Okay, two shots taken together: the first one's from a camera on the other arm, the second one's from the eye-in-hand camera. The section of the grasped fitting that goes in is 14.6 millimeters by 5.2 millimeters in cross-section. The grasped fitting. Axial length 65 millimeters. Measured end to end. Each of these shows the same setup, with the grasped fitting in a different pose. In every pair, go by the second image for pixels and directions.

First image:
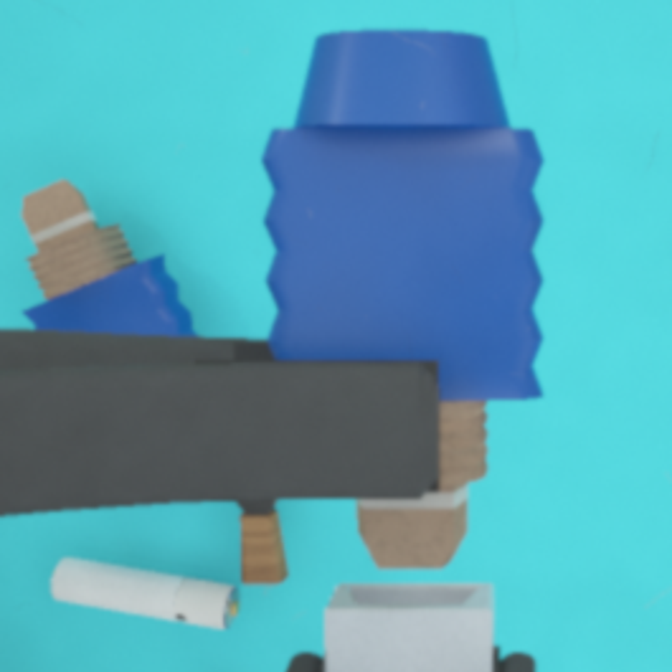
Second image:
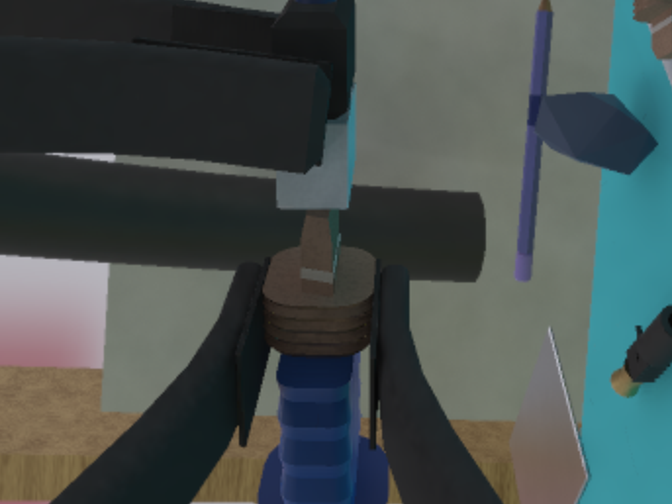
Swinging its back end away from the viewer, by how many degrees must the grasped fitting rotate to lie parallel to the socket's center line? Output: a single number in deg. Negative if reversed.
0.0

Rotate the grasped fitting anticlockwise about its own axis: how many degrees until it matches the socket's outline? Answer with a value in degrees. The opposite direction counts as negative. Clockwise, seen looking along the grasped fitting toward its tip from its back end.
0.0
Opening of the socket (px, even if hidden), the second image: (319, 181)

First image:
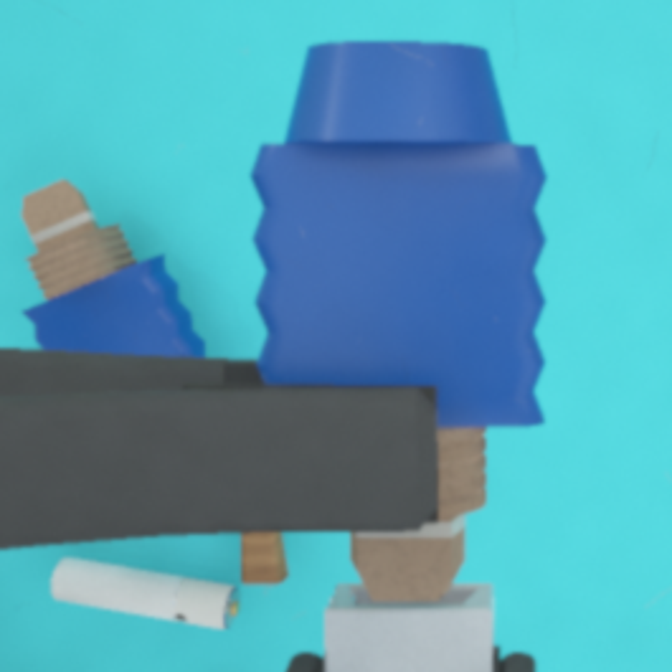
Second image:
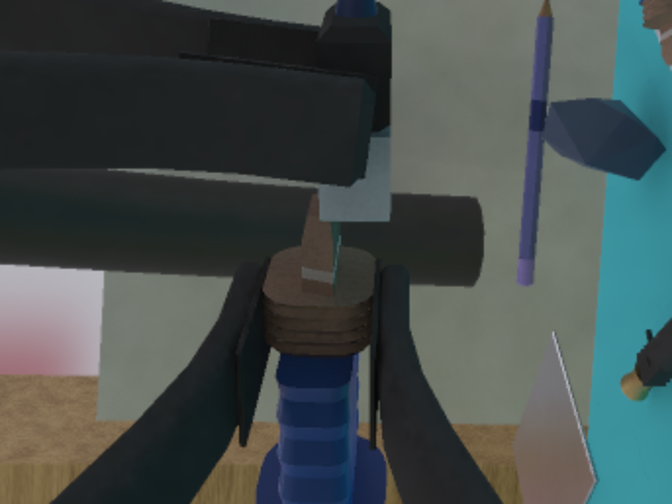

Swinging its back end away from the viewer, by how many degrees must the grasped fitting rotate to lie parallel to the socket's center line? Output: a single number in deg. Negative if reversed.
-0.2

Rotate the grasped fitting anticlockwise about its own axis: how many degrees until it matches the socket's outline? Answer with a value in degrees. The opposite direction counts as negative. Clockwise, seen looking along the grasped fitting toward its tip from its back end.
-1.1
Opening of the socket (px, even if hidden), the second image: (357, 193)

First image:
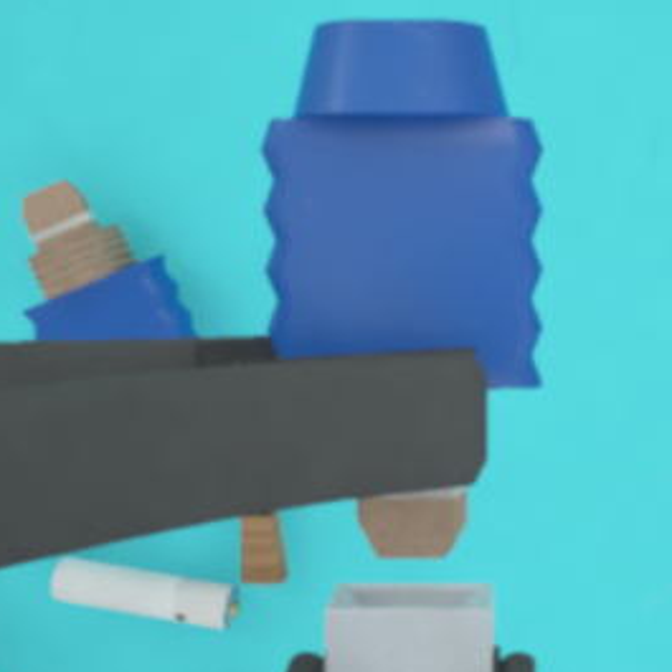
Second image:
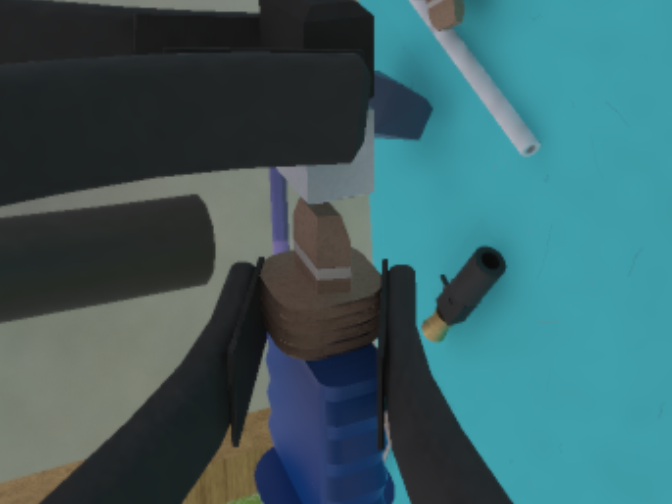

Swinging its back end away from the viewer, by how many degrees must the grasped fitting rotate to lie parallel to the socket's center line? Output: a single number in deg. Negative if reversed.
+0.1

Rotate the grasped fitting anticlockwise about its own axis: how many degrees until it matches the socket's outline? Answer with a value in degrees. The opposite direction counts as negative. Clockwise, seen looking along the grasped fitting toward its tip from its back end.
0.0
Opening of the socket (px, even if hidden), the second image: (316, 175)

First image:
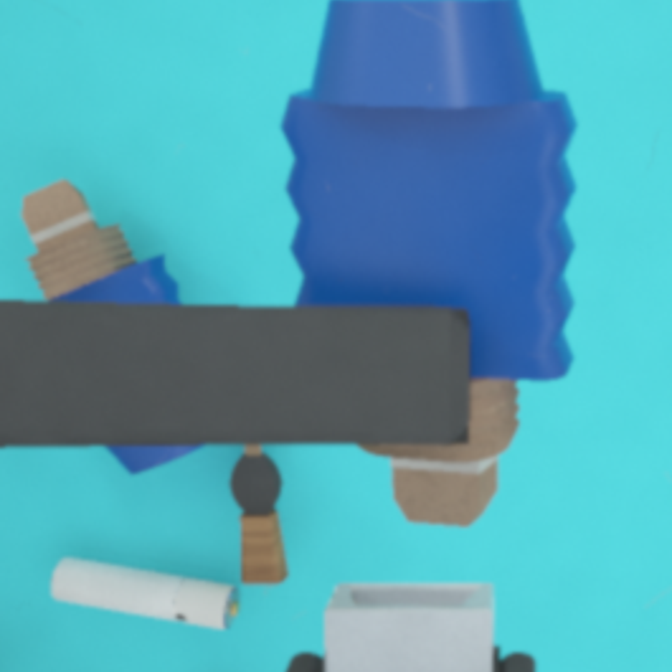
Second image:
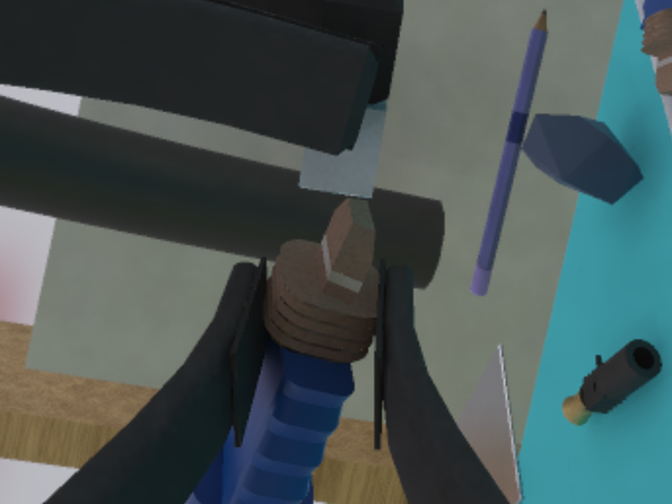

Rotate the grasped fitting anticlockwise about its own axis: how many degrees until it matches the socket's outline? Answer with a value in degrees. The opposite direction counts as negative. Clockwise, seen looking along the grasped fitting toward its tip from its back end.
+10.5
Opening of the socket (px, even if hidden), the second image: (340, 166)
